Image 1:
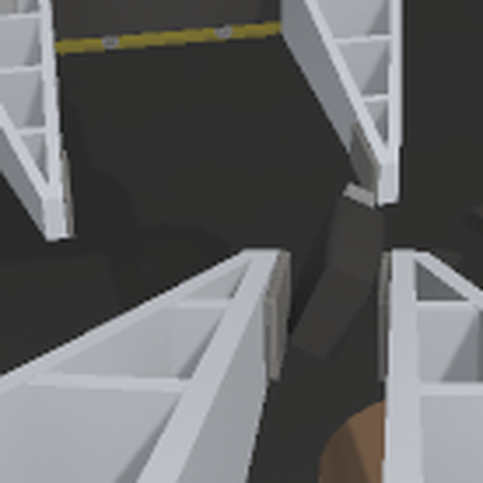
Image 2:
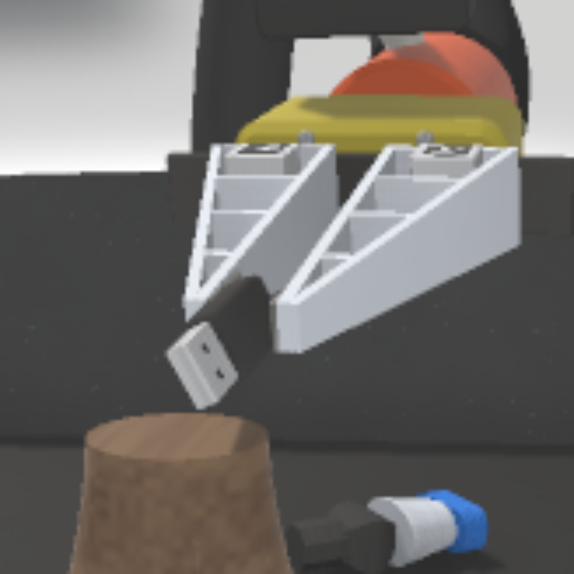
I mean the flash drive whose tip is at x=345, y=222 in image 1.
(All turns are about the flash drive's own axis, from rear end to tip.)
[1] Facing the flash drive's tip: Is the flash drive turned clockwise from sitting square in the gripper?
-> No

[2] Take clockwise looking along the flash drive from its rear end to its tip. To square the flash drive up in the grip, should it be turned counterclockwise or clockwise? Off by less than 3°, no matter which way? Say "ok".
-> Counterclockwise

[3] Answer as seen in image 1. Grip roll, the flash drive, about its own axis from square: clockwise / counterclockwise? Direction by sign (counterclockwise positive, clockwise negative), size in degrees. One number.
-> -26

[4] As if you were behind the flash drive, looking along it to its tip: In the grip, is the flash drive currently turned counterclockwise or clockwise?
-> Clockwise
